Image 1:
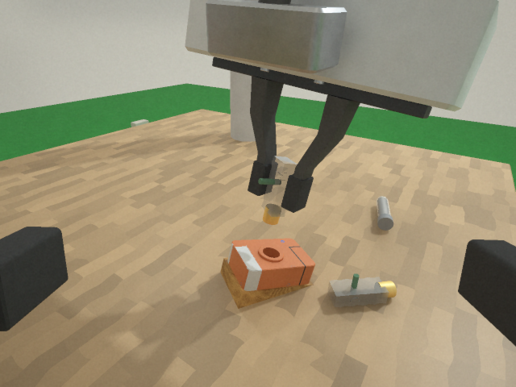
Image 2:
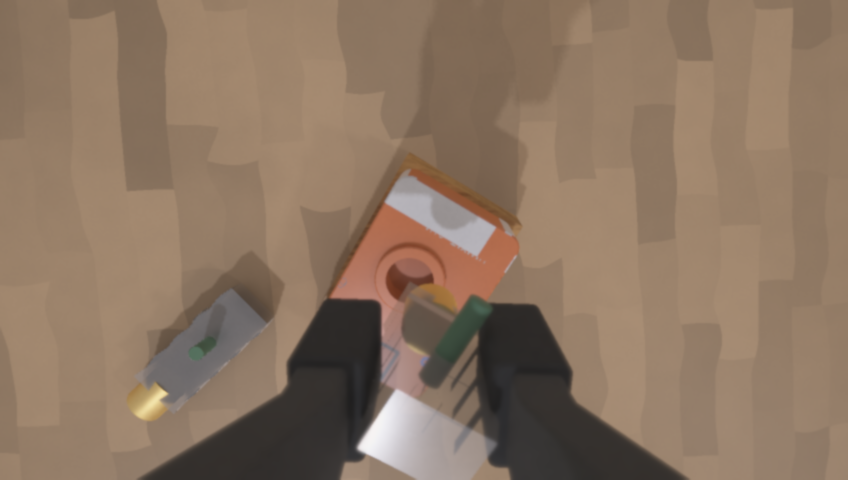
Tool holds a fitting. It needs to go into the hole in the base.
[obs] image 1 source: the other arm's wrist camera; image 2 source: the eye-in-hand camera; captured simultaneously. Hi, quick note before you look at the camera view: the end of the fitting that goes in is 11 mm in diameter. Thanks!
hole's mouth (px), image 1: [271, 252]
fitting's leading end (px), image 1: [270, 221]
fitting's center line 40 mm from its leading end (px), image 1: [284, 165]
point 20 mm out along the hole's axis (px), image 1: [278, 228]
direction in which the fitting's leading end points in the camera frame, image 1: [-0.21, 0.91, 0.36]
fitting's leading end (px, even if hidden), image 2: [430, 307]
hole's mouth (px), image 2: [409, 281]
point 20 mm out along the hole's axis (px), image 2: [403, 311]
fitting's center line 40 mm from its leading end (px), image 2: [427, 426]
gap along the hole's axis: 23.3 mm
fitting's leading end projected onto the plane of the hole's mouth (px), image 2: [432, 272]
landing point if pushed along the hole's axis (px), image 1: [262, 249]
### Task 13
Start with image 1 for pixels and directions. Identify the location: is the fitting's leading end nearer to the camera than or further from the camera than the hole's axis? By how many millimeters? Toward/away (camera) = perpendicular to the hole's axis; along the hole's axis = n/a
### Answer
further, 0.3 mm
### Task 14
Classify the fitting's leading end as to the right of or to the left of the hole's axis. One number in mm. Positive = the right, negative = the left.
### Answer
-6.5
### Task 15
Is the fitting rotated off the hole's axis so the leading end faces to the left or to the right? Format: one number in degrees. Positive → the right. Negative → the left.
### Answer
+1
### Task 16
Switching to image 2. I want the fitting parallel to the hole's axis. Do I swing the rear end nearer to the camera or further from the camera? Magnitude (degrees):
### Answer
0°
